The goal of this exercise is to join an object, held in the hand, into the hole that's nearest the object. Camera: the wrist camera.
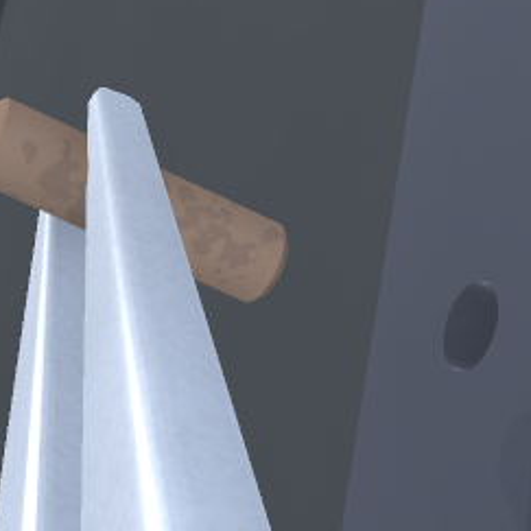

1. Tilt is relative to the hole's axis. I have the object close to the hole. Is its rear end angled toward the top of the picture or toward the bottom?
Top
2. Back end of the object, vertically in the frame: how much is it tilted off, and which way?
6°, up
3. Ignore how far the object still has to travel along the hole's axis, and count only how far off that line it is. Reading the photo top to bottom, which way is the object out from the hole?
Toward the bottom
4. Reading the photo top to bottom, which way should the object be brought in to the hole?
Toward the top
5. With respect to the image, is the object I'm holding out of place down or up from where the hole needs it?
down
